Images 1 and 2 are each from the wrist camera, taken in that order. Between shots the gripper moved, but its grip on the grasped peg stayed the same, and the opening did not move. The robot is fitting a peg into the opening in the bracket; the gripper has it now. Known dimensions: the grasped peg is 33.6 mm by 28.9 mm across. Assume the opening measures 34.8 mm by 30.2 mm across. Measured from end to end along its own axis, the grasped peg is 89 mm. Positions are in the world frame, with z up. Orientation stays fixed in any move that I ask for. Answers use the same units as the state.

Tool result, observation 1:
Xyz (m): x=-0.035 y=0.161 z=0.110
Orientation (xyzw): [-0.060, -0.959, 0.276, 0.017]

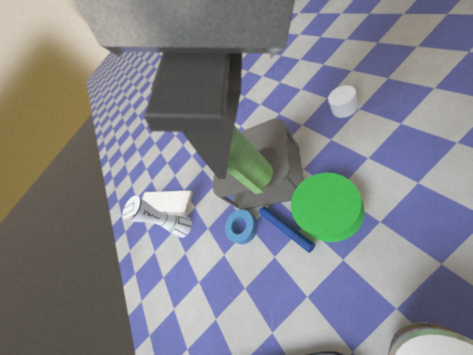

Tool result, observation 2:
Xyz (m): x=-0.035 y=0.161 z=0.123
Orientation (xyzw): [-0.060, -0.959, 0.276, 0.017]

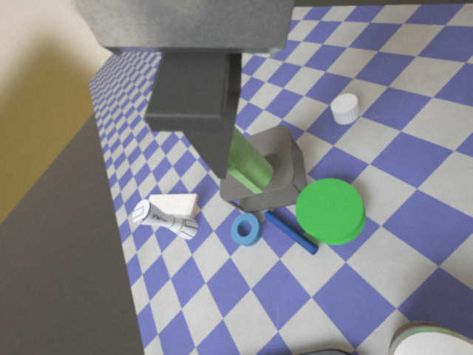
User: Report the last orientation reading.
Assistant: [-0.060, -0.959, 0.276, 0.017]
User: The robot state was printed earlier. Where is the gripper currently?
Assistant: x=-0.035 y=0.161 z=0.123
